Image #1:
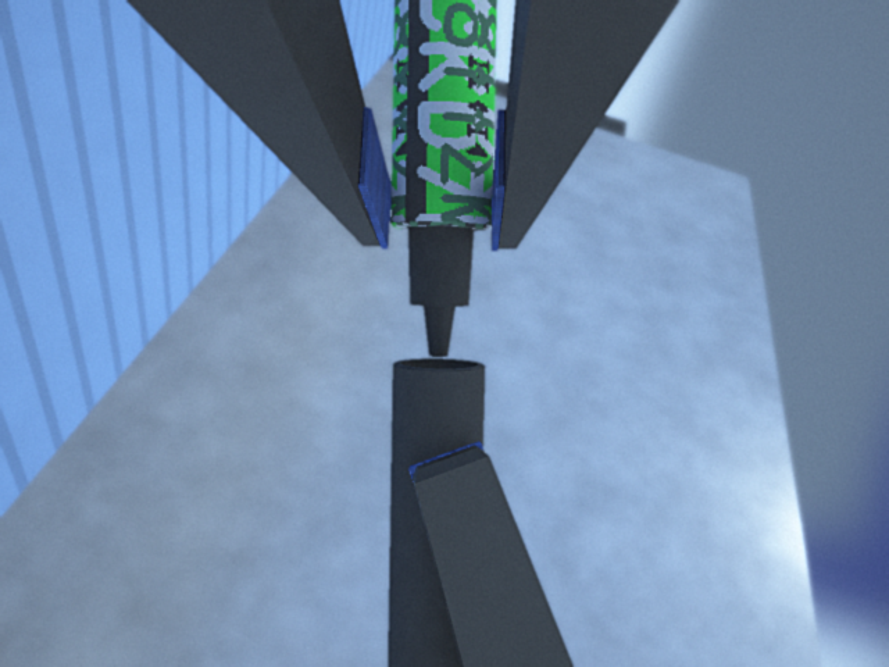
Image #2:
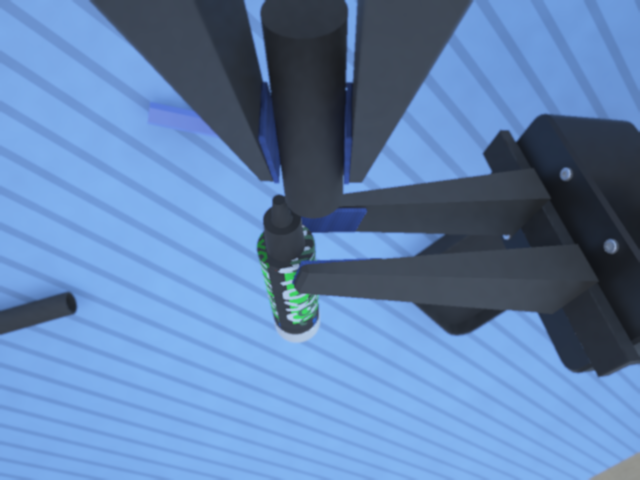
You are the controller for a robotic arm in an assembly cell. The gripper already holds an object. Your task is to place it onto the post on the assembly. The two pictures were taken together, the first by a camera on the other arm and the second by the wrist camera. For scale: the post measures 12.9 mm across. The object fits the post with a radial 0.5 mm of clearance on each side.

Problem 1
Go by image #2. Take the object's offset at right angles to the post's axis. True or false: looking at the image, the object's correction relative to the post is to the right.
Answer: False
